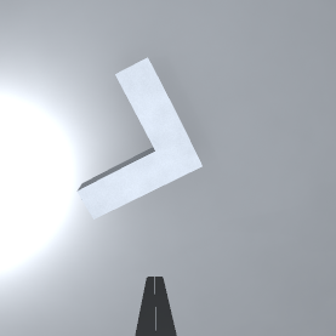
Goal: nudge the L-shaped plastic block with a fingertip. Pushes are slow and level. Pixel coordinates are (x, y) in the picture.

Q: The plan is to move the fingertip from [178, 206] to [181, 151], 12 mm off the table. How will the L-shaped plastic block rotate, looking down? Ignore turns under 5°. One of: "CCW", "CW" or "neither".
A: CCW
